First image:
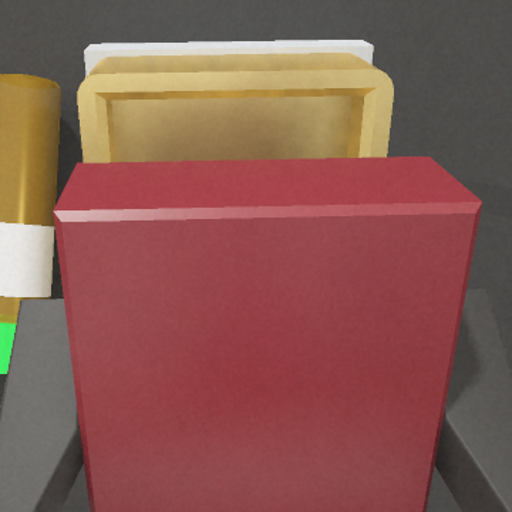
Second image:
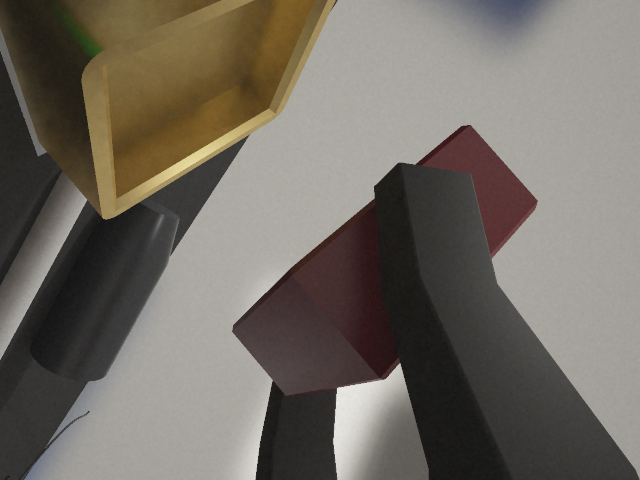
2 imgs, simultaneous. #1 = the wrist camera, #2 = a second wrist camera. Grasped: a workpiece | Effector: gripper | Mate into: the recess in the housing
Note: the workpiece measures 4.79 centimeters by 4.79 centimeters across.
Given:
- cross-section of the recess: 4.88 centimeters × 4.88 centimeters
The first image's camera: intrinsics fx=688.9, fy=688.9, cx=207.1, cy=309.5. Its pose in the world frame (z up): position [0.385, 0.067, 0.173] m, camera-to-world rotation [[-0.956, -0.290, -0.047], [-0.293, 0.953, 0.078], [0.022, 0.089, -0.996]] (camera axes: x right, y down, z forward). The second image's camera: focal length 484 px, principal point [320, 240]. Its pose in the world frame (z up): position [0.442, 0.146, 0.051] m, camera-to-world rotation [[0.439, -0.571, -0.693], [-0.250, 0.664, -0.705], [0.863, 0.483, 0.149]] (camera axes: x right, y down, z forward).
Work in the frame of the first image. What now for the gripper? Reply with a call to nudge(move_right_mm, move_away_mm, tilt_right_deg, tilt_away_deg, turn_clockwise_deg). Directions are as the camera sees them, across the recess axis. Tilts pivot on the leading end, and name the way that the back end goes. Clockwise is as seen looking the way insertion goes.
nudge(0.2, 0.0, 0, 0, 0)
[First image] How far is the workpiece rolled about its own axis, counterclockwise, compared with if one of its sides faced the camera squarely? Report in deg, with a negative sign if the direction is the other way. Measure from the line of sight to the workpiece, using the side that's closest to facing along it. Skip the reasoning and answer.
-10
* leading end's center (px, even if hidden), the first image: [250, 312]
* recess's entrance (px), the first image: [235, 223]
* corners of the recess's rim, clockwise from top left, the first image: [104, 102], [366, 97], [345, 325], [123, 331]
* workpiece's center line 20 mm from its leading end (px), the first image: [263, 385]
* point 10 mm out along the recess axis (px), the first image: [238, 242]
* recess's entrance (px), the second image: [218, 98]
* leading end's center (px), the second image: [336, 234]
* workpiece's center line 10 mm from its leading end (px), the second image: [368, 270]
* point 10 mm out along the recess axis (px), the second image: [249, 133]
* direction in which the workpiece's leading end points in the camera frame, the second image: [-0.65, -0.76, 0.04]
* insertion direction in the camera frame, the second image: [-0.65, -0.76, 0.04]
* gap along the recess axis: 38.3 mm
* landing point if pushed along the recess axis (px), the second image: [218, 98]
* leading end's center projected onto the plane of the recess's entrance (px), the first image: [234, 223]
